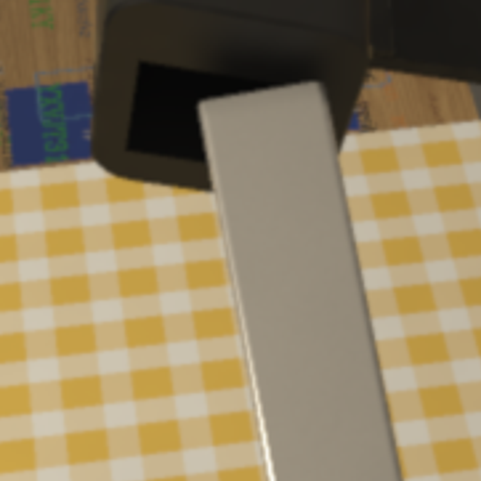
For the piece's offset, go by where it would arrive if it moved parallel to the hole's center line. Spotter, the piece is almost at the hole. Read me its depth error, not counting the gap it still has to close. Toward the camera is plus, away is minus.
+2.1 mm

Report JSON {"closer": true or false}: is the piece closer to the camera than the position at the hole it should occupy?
{"closer": true}

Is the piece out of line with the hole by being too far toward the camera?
Yes

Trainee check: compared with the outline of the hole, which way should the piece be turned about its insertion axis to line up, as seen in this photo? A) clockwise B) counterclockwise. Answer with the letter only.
A

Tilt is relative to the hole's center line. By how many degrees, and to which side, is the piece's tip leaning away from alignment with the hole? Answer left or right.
10 degrees, left

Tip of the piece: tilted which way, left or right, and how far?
10° to the left

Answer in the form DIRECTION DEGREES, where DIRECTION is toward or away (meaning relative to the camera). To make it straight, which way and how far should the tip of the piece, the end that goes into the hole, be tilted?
away 5

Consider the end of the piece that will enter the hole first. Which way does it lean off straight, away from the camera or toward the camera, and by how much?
Toward the camera, 5°

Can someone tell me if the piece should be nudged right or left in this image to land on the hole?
It should be nudged left.

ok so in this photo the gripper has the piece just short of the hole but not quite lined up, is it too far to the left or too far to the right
too far to the right

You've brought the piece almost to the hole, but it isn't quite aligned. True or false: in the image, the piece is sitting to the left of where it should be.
False
